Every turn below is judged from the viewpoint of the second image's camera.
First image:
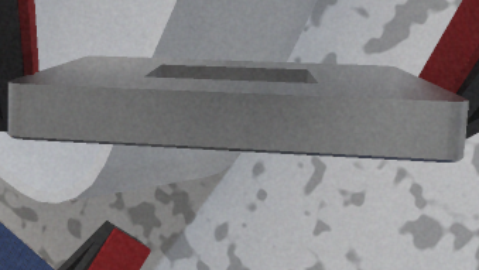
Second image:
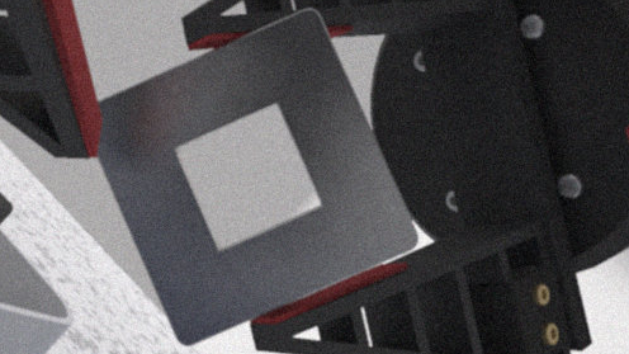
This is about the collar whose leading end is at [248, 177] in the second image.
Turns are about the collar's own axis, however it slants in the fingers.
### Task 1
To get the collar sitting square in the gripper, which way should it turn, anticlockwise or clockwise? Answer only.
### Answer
Clockwise
